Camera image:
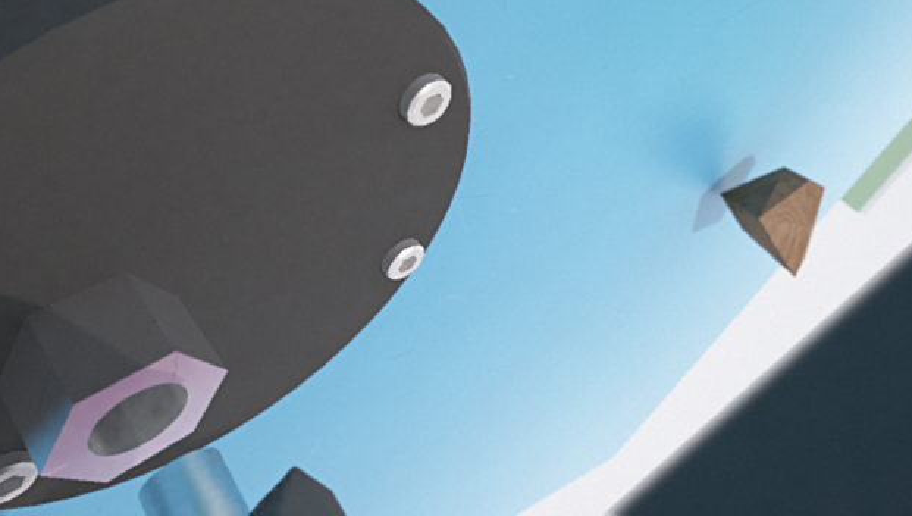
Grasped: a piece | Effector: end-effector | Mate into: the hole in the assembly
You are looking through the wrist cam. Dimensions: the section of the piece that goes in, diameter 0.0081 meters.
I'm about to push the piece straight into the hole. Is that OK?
No. Tilt the piece's rear end 3.7° right and 3.5° to the near side, pivoting on its leading end. Shift the piece 1.8 mm to the far side. Then slide it straight in.

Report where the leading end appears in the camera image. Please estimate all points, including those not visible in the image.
(180, 474)

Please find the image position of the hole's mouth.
(139, 419)

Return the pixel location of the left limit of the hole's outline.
(89, 450)

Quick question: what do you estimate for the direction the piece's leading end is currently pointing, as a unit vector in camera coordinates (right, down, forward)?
[-0.58, -0.68, 0.45]

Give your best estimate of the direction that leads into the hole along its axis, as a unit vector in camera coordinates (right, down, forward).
[-0.63, -0.61, 0.47]

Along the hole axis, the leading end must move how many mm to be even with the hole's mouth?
8.5 mm

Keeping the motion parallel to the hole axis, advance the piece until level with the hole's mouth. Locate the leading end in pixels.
(141, 408)
